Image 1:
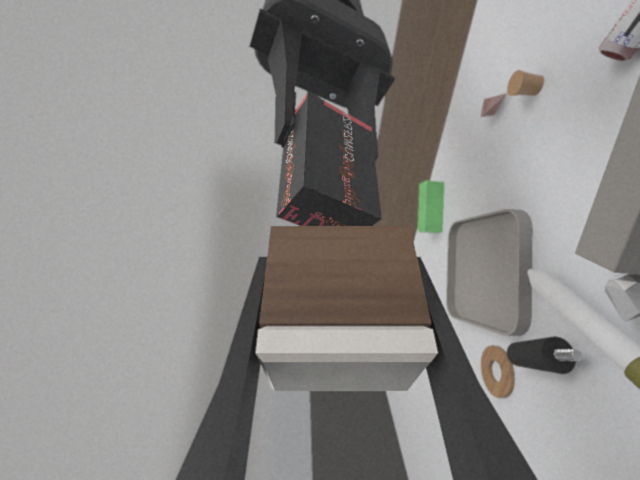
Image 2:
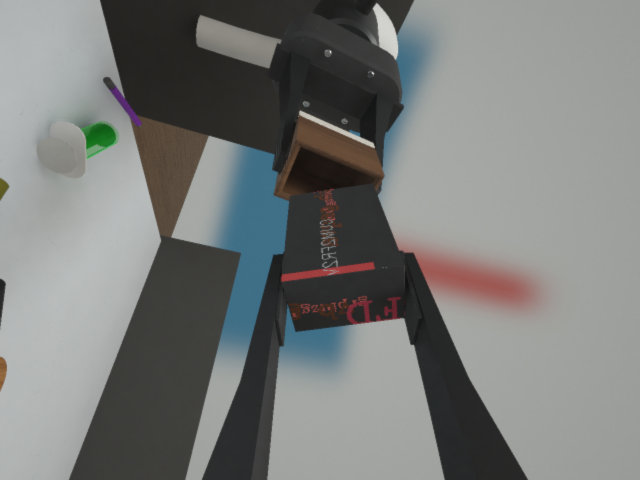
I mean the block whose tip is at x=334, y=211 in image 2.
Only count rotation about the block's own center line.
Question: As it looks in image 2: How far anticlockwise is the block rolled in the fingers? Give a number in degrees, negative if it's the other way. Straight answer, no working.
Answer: 8
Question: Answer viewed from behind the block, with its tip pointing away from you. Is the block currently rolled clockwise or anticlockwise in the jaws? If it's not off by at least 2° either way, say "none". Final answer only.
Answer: anticlockwise
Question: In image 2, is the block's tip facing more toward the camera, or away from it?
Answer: away
